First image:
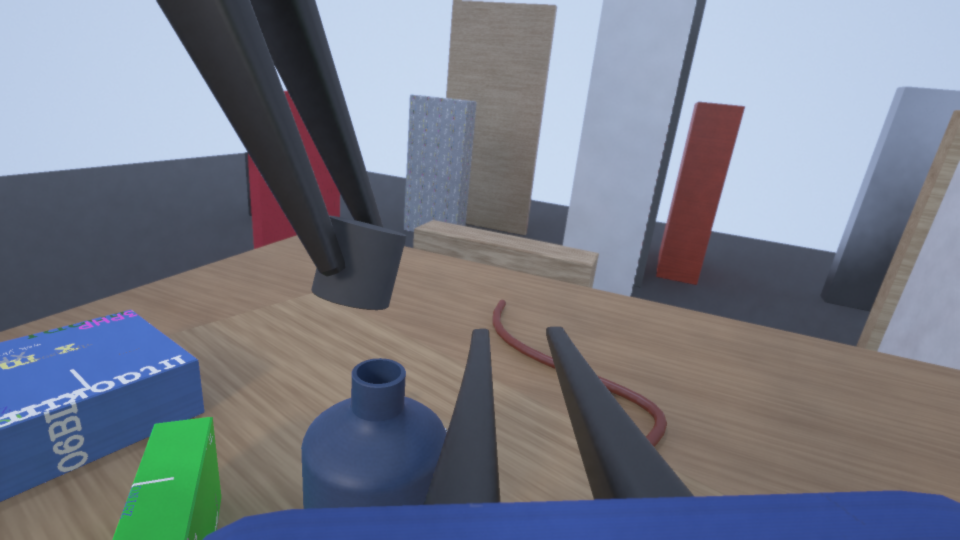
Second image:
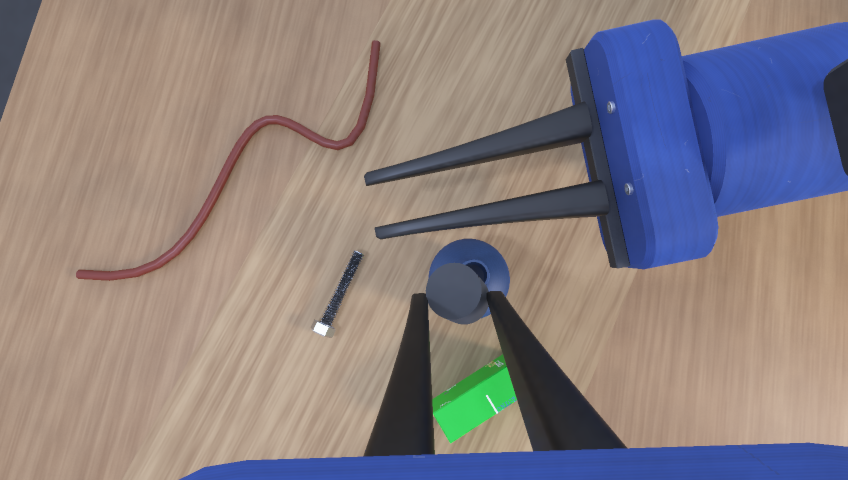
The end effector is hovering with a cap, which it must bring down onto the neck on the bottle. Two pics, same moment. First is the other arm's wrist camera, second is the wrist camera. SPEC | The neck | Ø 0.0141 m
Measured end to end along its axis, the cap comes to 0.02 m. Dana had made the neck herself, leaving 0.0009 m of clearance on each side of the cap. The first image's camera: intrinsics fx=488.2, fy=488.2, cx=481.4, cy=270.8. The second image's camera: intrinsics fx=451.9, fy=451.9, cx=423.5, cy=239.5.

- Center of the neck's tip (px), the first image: x=379, y=371
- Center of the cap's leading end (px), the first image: x=350, y=298
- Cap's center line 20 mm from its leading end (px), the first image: x=368, y=225
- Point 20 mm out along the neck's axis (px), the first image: x=381, y=302
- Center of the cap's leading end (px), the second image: x=464, y=298
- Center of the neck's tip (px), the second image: x=474, y=275
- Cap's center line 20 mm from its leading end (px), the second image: x=453, y=290
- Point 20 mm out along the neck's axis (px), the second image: x=479, y=270
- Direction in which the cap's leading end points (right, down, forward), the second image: [0.28, 0.26, 0.92]
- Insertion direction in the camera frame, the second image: [0.00, 0.16, 0.99]
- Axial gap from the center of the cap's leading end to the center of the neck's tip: 0.0166 m
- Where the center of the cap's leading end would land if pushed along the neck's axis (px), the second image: x=461, y=299
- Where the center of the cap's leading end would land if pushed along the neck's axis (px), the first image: x=350, y=353
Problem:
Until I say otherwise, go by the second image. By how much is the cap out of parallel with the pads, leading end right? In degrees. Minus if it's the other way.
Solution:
15.9
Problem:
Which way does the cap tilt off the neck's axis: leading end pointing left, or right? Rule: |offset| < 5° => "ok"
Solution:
Right
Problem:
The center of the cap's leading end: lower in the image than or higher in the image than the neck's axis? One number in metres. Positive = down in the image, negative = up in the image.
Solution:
0.0108
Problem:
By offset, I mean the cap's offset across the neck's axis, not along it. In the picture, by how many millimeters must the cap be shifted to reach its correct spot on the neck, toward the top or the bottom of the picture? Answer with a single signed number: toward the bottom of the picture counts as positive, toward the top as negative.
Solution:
-10.8 mm
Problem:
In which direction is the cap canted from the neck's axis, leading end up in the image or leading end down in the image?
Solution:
Down
